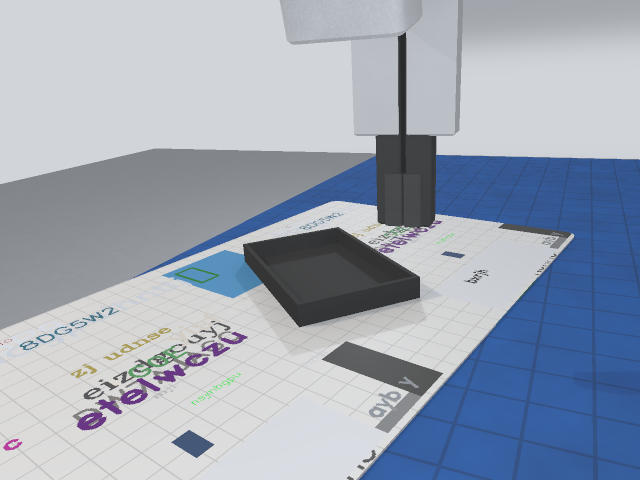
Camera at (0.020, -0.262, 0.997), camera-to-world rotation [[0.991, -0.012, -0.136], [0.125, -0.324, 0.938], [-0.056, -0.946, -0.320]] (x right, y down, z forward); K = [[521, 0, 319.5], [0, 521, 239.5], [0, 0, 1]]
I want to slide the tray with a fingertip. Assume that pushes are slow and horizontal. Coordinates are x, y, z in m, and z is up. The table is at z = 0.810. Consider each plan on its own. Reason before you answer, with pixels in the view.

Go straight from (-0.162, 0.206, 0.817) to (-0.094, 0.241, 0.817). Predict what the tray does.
Center of mass: (322, 272)
Path: (208, 260) to (282, 248)
Looking along the push, its line passes 0.078 m left of the center of mass.
Pushing on the left turns it clockwise.
Answer: It slides, and turns clockwise by about 25° (seen from above).

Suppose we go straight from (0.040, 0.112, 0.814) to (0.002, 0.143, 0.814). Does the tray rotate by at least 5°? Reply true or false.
Center of mass: (322, 272)
Path: (419, 306) to (371, 289)
Looking along the push, its line passes 0.001 m right of the center of mass.
That leaves almost no lever to turn it.
Answer: false

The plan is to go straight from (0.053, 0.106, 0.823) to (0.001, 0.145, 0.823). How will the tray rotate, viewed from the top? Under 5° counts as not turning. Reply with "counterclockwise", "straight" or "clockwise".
Center of mass: (322, 272)
Path: (436, 299) to (369, 279)
Looking along the push, its line passes 0.001 m left of the center of mass.
That leaves almost no lever to turn it.
Answer: straight

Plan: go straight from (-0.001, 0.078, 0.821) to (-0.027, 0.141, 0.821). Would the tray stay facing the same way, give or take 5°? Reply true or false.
Center of mass: (322, 272)
Path: (363, 317) to (335, 283)
The line of the push goes through the center of mass.
That leaves almost no lever to turn it.
Answer: true
